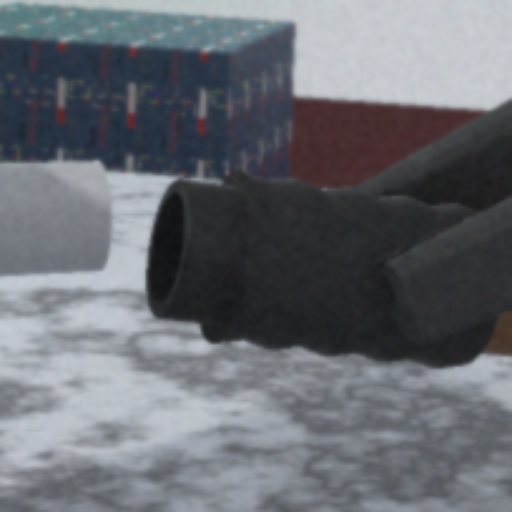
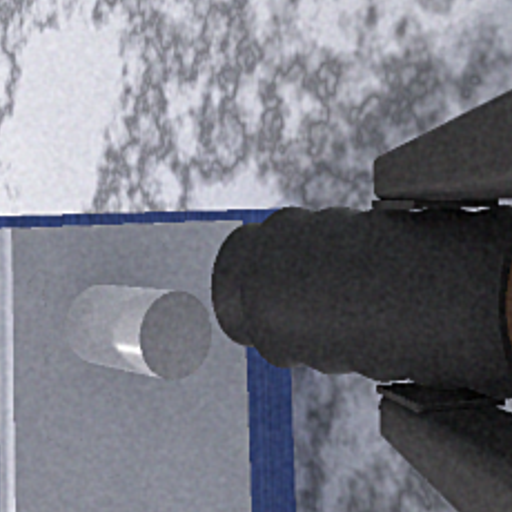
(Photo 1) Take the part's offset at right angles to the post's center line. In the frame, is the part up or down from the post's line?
It's down from the line in the frame.

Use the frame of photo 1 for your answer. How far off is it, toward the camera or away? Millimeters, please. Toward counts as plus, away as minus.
-10.6 mm

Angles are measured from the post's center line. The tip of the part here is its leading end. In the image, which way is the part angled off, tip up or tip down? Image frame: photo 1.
Tip up

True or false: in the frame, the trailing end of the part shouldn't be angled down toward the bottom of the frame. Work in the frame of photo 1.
True
